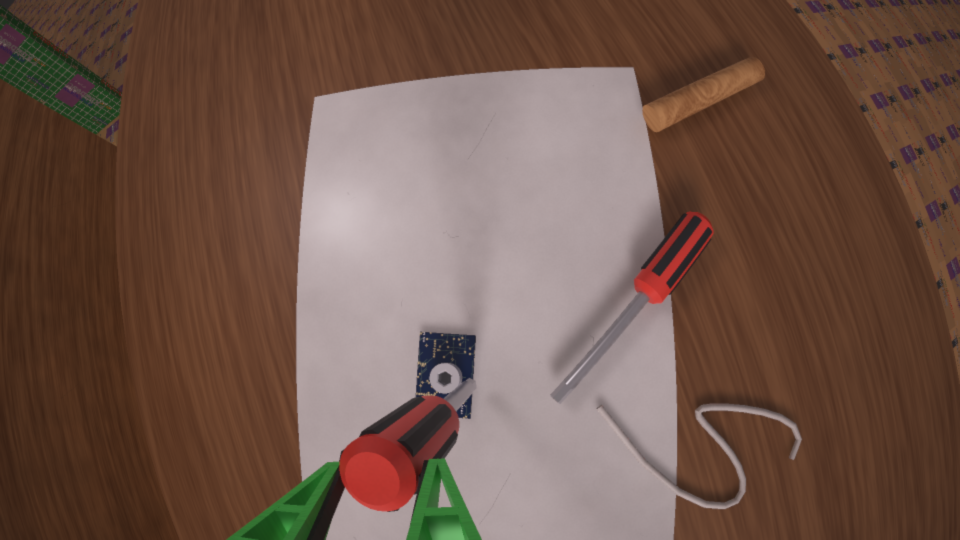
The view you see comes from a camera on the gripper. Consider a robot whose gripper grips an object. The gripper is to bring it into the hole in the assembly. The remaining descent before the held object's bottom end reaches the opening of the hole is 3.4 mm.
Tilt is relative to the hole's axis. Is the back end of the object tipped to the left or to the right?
left
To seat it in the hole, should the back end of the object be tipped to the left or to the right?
right
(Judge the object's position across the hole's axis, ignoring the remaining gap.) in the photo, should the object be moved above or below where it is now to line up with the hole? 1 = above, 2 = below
1
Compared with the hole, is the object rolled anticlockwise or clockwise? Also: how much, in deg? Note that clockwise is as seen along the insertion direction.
anticlockwise, 10°
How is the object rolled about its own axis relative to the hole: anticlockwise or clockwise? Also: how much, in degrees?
anticlockwise, 10°
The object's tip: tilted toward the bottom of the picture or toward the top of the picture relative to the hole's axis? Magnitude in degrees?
up, 6°
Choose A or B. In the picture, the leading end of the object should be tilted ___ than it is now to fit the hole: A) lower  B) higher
A
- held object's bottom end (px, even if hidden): (470, 384)
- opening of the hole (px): (444, 378)
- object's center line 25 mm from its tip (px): (460, 394)
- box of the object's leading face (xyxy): [464, 379, 475, 390]
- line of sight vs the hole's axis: 11°
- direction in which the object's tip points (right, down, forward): [0.16, 0.07, 0.99]
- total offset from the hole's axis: 14.2 mm
